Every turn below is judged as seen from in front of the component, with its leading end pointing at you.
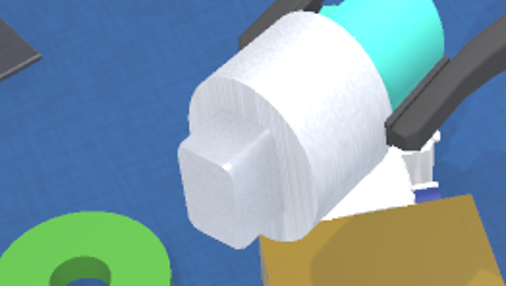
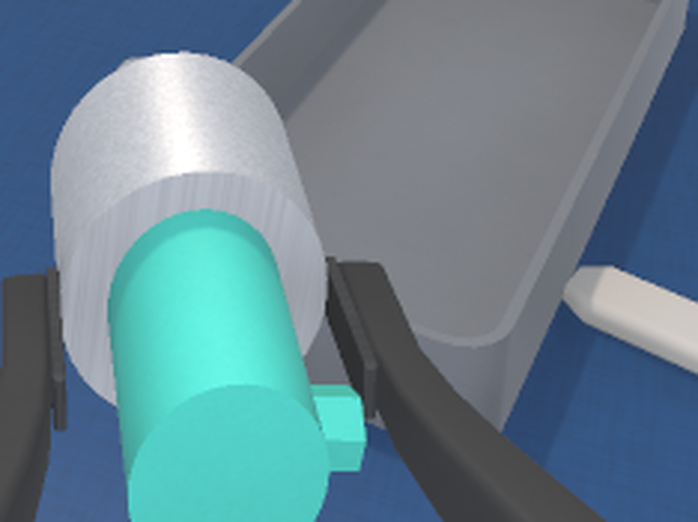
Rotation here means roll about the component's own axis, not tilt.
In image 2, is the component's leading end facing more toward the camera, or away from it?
Away
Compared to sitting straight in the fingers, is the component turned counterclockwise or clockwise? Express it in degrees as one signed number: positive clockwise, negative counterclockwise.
-6
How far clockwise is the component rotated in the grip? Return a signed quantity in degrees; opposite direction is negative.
-6
